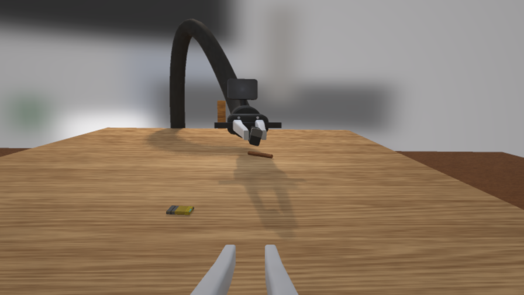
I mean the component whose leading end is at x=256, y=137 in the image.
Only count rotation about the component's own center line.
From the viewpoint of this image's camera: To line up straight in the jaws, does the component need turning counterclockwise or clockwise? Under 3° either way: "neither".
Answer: counterclockwise
